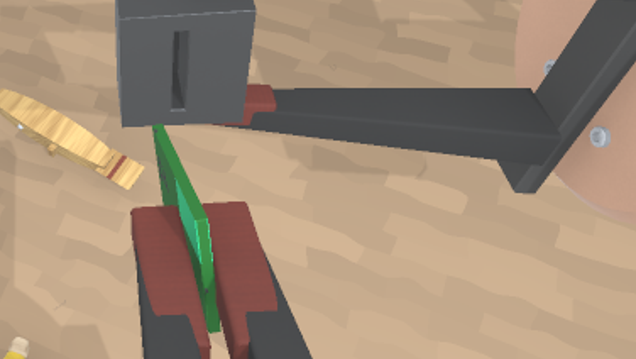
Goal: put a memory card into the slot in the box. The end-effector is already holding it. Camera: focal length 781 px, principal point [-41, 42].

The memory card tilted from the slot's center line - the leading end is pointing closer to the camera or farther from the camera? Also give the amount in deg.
farther, 17°

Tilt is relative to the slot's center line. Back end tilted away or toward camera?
toward

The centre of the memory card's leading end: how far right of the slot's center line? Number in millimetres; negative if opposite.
-6.8

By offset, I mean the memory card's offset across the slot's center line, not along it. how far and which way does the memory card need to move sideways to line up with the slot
6.8 mm right

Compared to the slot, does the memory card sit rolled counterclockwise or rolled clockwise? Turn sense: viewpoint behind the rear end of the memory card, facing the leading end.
counterclockwise

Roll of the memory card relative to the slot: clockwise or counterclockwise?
counterclockwise

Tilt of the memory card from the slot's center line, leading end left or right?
left

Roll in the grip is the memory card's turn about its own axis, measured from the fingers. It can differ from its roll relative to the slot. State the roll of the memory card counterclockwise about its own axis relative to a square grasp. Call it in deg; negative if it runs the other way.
5

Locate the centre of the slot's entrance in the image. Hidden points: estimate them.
[179, 72]

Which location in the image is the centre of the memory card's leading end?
[164, 174]

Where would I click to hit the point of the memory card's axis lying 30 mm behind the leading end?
[205, 270]

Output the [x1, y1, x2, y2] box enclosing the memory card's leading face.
[151, 123, 175, 223]

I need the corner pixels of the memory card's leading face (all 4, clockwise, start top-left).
[151, 125], [162, 123], [175, 221], [165, 223]

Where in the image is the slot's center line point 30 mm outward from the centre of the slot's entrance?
[198, 175]

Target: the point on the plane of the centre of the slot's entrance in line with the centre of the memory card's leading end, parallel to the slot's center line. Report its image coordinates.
[149, 74]

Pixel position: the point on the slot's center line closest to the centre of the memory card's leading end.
[198, 173]
